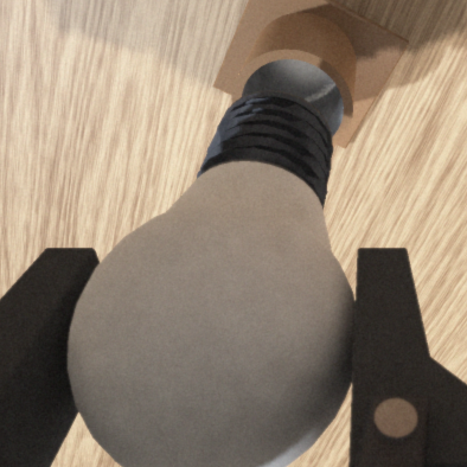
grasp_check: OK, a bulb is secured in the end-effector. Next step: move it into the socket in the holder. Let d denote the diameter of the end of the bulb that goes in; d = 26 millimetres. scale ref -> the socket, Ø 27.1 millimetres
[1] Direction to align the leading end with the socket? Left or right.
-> Right

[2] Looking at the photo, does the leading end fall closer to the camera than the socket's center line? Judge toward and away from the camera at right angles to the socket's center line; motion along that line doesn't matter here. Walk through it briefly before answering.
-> Leading end at [277, 136], socket at [292, 107]
Gap along the axis ≈ 23.5 mm
Pushed straight in, it lands at [290, 92]
Its miss has a component of 13.7 px closer to the camera
Scale that way ≈ 3.4 px/mm
Offset = 13.7 / 3.4 = 4.0 mm
=> Yes

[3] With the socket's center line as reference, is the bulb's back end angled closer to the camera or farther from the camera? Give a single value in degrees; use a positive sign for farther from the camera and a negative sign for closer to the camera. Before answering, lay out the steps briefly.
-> If it were straight, the bulb would be seen about 31° from end-on
It's seen about 37° from end-on
Its back end leans 37 - 31 = 6° farther from the camera, so its leading end points closer to the camera
=> 6

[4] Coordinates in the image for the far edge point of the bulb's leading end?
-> [266, 174]

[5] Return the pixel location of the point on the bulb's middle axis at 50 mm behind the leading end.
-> [227, 319]

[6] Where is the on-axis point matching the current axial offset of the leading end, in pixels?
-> [280, 153]

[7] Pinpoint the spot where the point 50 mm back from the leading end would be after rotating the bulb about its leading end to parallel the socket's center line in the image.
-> [229, 297]
